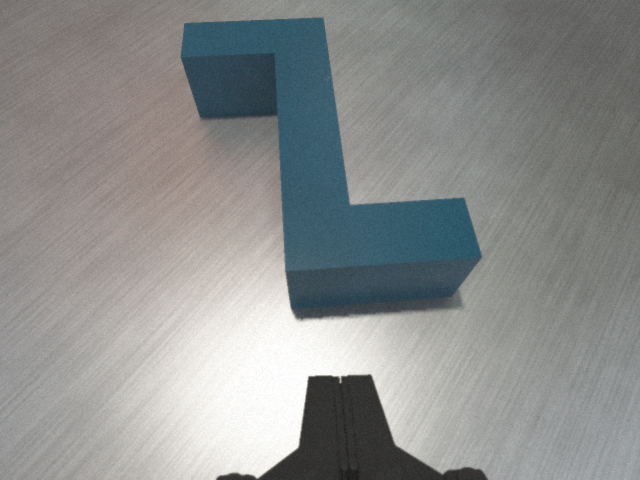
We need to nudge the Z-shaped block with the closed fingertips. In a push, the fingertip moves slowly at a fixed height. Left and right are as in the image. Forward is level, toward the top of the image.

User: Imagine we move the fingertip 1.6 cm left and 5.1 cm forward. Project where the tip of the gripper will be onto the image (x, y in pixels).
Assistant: [286, 222]

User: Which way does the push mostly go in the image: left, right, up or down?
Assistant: up

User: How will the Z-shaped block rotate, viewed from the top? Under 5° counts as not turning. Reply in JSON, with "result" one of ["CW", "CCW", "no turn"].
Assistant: {"result": "CW"}

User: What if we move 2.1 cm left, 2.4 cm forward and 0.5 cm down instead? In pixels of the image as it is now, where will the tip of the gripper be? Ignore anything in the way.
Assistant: [267, 308]
